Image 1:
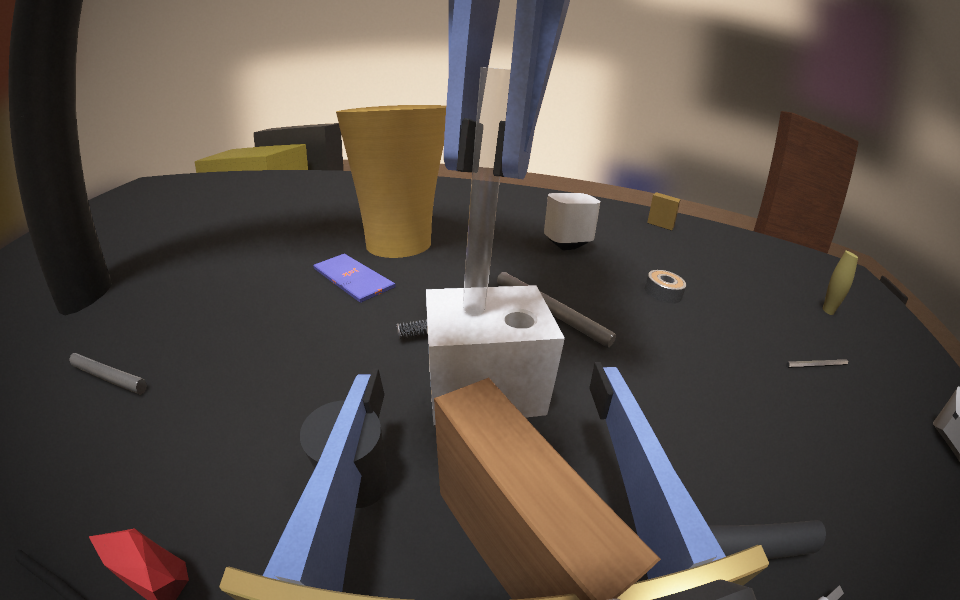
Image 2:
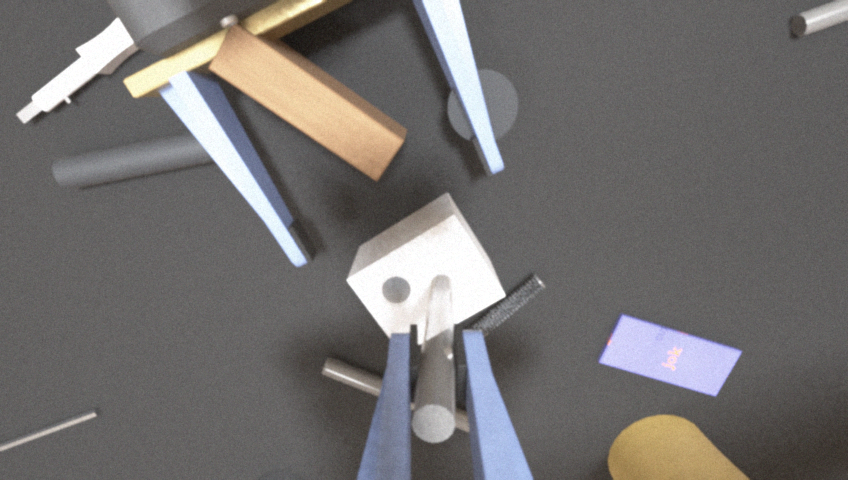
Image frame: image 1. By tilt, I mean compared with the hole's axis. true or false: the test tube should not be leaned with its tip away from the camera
true
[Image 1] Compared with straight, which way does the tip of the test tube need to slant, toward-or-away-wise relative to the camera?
Toward the camera
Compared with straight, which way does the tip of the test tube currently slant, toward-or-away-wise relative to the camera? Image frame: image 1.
Away from the camera
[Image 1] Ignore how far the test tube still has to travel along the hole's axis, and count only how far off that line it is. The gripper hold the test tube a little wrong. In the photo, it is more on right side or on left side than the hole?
Left side
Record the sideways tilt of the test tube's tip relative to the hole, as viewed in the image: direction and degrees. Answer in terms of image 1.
Left, 3°
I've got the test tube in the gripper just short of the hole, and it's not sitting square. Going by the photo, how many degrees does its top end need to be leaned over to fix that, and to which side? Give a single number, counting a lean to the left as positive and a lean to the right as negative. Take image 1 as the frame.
3°
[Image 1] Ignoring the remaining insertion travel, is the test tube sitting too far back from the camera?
Yes.
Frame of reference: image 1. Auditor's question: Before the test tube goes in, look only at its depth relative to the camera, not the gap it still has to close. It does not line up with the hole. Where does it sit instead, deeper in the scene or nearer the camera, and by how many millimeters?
Deeper in the scene, 2.5 mm
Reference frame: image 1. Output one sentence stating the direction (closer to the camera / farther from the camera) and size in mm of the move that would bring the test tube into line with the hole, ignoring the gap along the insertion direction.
Move it 2.5 mm closer to the camera.
